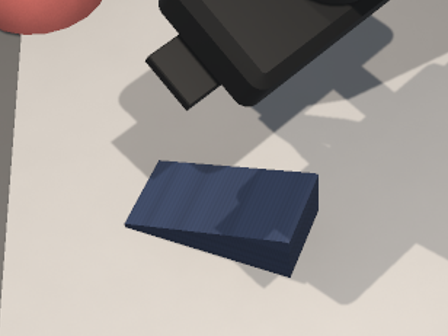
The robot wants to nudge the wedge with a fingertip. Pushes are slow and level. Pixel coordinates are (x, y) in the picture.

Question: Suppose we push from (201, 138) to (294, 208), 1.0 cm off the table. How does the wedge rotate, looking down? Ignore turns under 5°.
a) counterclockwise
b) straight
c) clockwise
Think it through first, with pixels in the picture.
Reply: In the picture, it goes mostly right.
The center of mass is at (243, 213).
The push's line passes above the center of mass.
Pushing right, above the center of mass, turns it clockwise.
Answer: c
